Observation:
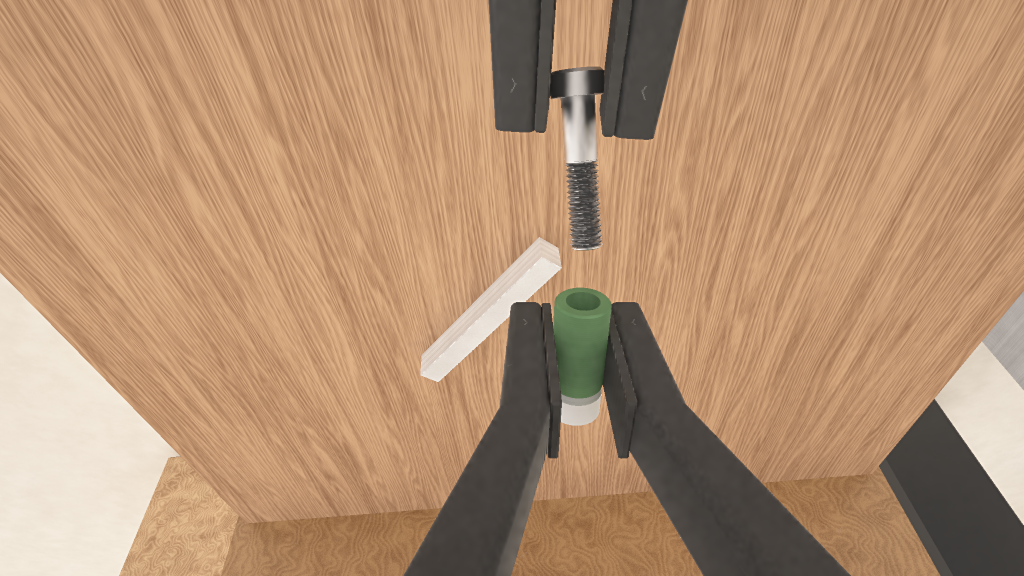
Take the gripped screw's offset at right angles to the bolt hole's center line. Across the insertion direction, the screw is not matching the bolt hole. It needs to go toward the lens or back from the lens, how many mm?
Toward the lens, 3.2 mm.
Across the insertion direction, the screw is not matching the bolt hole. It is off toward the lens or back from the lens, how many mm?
Back from the lens, 3.2 mm.
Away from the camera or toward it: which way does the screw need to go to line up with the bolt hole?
toward
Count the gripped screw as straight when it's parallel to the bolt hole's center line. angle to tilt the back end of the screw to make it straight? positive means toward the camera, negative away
+14°
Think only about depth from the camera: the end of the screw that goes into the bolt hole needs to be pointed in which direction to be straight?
Away from the camera
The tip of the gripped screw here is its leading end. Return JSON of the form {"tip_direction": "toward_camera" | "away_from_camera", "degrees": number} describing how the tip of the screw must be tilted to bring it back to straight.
{"tip_direction": "away_from_camera", "degrees": 14}
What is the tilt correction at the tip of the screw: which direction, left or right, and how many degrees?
Left, 8°
